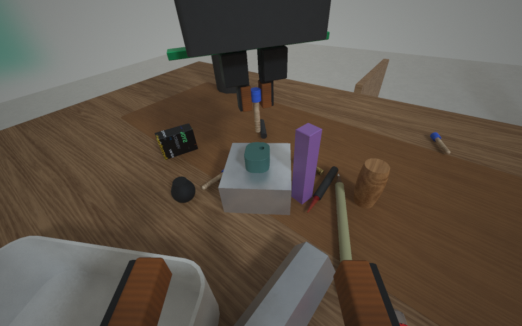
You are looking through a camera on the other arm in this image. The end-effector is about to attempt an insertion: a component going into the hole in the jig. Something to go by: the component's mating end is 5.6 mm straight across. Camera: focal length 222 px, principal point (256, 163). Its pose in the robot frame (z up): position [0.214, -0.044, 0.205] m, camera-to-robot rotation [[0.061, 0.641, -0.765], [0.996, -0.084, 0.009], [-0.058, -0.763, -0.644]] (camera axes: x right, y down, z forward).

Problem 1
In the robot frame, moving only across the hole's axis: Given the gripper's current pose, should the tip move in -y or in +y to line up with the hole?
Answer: +y
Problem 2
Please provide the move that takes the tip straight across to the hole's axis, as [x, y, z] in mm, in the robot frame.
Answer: [0.9, 2.9, 0.0]
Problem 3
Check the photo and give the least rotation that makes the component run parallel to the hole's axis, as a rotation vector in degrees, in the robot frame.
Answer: [0, 0, 0]
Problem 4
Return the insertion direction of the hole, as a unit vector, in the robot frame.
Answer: [0.00, 0.00, -1.00]
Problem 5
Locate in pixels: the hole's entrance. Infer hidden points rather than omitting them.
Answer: (261, 148)
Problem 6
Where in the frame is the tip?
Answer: (258, 132)
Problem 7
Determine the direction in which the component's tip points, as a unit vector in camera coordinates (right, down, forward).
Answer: [0.06, 0.76, 0.64]
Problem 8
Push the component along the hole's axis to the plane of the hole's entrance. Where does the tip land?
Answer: (259, 147)
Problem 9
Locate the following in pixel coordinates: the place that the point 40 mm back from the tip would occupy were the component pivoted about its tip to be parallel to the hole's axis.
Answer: (255, 96)
